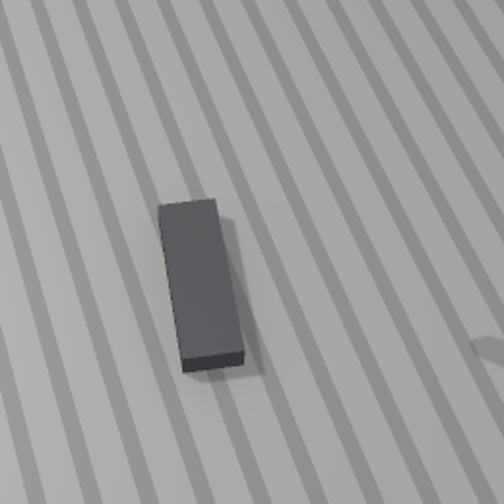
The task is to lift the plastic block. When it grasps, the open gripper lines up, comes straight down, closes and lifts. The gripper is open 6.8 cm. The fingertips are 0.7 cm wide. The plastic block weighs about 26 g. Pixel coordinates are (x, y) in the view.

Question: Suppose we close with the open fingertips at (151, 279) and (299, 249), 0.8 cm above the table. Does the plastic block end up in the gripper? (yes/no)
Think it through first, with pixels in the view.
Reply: Way in: clear.
The fingers overlap it by 0.5 cm from their tips.
Width at the pads: 2.7 cm
Once gripped, the pads press on it about 10° from head-on.
Weight: about 26 g
Center of mass: (199, 282), 0.6 cm horizontally from the middle of where it's gripped
The pads can hold that.
Answer: yes
